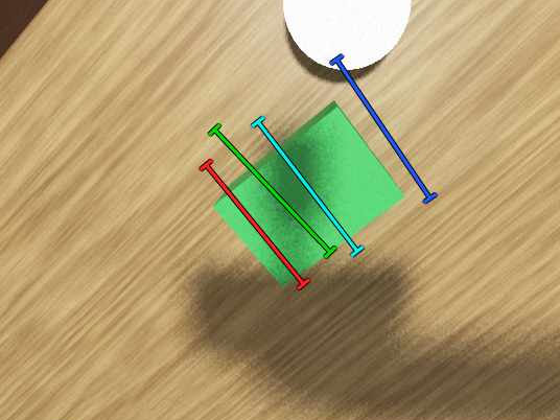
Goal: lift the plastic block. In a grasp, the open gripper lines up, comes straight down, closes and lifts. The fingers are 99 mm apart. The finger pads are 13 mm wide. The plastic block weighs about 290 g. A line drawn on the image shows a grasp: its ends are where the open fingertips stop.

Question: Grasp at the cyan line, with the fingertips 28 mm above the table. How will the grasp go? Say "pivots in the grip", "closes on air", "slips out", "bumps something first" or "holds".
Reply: holds
